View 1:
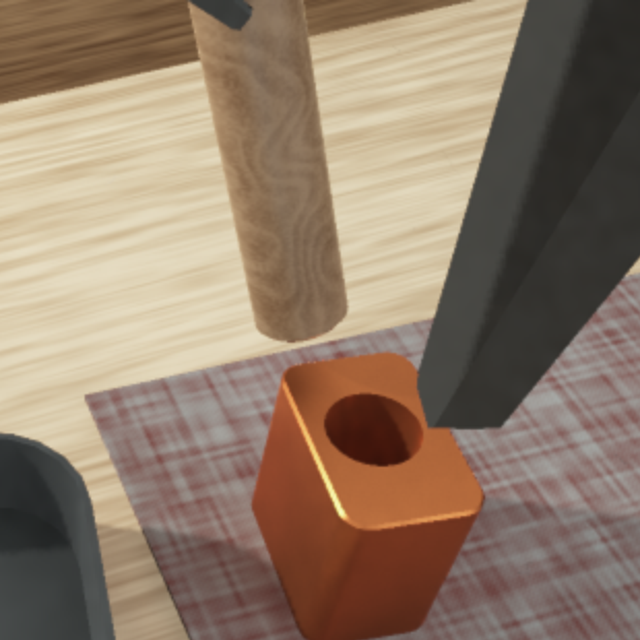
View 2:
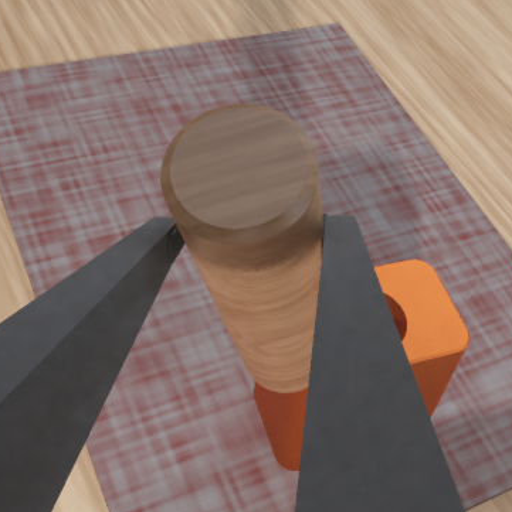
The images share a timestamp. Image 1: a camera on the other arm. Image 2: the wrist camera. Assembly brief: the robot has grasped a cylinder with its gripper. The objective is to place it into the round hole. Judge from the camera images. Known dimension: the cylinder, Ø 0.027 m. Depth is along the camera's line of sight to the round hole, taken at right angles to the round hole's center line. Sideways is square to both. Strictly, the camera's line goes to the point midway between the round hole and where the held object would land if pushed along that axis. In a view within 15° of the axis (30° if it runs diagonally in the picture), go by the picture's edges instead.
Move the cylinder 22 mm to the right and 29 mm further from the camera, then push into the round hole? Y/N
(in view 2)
No. Swing the cylinder's top 5° to the right and 21° further from the camera, pivoting on its leading end. Then make that move, and slide it straight in.
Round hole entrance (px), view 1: (373, 428)
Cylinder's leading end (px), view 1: (302, 320)
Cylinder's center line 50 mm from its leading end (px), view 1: (274, 163)
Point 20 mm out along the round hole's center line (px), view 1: (390, 380)
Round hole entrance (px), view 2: (367, 319)
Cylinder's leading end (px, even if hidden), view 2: (287, 350)
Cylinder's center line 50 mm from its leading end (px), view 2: (274, 298)
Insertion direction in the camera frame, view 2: [-0.19, 0.65, 0.74]
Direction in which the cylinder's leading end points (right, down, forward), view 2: [-0.02, 0.38, 0.93]
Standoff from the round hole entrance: 13 mm
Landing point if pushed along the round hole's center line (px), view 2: (282, 372)
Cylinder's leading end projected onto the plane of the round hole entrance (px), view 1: (294, 351)
